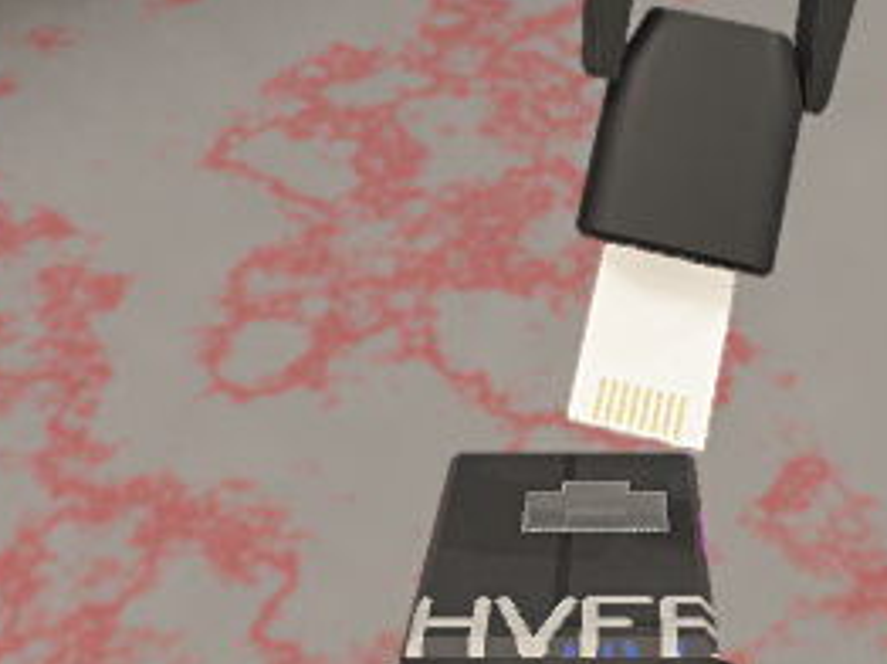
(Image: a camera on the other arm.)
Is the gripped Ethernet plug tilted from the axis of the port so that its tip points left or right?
left
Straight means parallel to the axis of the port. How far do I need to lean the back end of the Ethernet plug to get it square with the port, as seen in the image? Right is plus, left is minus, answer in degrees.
-13°
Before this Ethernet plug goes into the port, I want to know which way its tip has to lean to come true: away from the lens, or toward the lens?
Away from the lens
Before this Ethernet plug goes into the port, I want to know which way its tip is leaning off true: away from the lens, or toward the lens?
Toward the lens
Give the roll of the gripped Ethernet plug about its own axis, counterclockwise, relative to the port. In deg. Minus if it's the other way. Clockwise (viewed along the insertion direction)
-6
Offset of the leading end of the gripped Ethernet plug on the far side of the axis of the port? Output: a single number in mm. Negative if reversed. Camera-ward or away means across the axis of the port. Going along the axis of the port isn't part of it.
-6.0
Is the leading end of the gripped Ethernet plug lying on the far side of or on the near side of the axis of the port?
near side
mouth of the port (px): (595, 510)
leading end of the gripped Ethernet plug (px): (636, 433)
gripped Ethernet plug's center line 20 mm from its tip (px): (684, 199)
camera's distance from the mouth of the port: 15.0 cm
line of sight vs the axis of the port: 65°
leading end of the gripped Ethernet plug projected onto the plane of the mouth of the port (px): (636, 543)
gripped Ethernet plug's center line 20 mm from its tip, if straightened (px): (636, 201)
